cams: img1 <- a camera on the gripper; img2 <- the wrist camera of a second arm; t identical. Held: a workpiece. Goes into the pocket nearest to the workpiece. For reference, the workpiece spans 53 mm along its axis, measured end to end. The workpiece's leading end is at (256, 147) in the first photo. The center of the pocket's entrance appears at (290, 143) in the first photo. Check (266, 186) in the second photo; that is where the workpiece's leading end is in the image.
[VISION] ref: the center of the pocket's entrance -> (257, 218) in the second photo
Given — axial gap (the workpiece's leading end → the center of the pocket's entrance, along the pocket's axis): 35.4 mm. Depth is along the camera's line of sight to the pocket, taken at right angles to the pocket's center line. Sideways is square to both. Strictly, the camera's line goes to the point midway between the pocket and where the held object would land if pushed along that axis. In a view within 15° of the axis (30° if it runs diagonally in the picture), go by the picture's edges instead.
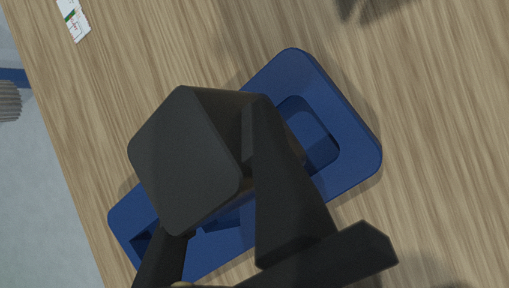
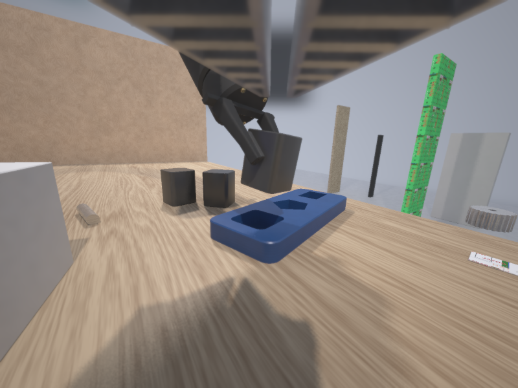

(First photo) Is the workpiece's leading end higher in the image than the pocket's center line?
Yes
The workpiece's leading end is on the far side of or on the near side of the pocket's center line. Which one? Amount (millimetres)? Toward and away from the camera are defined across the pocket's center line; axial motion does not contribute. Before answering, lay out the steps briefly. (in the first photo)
The first photo: leading end at (256, 147), pocket at (290, 143)
The second photo: leading end at (266, 186), pocket at (257, 218)
Let g be the gap along the axis, d the offset away from the first photo's camera, and s the offset downward in the first photo
s ≈ -6.1 mm
In the first photo it looks 15.4 mm out along the axis: 0.33 g + 0.94 d + 0.05 s = 15.4
In the second photo it looks 32.4 mm out along the axis: 0.93 g + 0.24 d + 0.27 s = 32.4
Solving: g = 35.5 mm, d = 4.2 mm
Final answer: Far side, 4.2 mm
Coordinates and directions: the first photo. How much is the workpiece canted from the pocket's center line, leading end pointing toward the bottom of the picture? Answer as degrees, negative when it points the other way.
6
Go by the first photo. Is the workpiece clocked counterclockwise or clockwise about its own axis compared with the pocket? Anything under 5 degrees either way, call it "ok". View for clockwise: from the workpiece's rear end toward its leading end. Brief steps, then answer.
Across its leading end, its midline runs from (235, 115) to (278, 182)
Matched to the pocket, that would run from (235, 115) to (278, 182)
So it's rolled about 0°
Final answer: ok
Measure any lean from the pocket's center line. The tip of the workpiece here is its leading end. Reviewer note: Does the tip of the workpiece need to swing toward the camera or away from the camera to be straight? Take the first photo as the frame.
The tip needs to swing 5° away from the camera.
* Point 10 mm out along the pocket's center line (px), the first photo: (285, 146)
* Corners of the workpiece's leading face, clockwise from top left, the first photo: (211, 137), (262, 90), (310, 160), (249, 201)
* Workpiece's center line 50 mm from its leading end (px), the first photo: (182, 163)
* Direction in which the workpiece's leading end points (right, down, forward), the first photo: [0.51, -0.10, 0.85]
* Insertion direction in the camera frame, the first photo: [0.40, -0.16, 0.90]
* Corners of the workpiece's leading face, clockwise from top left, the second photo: (238, 182), (262, 180), (292, 190), (270, 194)
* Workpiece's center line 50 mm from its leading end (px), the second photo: (275, 136)
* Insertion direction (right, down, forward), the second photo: [-0.03, 0.97, 0.25]
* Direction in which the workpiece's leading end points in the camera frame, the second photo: [-0.17, 0.95, 0.27]
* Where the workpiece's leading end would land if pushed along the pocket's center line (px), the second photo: (264, 219)
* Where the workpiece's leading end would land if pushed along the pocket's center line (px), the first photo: (279, 137)
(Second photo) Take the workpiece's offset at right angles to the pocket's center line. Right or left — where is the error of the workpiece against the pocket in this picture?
Right
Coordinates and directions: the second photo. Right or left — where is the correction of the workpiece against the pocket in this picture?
Left
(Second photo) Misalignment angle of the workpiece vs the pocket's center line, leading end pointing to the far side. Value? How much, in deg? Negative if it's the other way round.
1
